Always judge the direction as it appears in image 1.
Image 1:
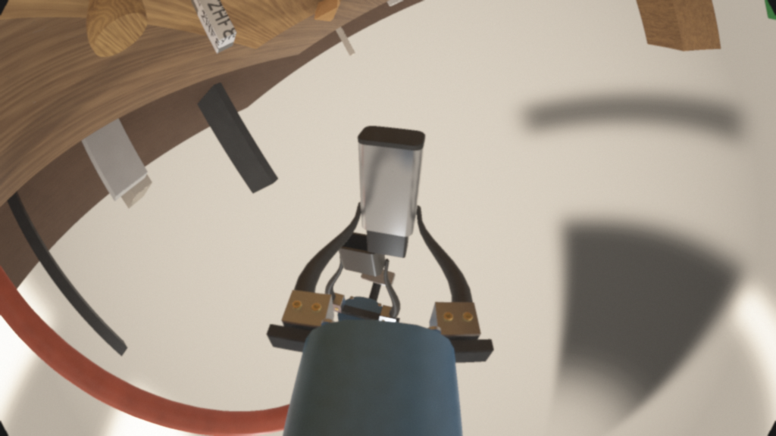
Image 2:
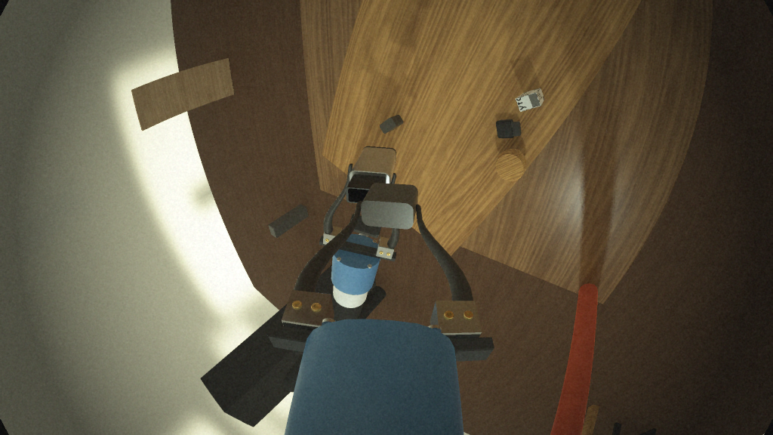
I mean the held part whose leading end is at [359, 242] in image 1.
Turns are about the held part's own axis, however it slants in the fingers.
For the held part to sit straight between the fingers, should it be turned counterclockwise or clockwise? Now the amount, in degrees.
counterclockwise, 5°

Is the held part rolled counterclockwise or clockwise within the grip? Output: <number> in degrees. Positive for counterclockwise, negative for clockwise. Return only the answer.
-5
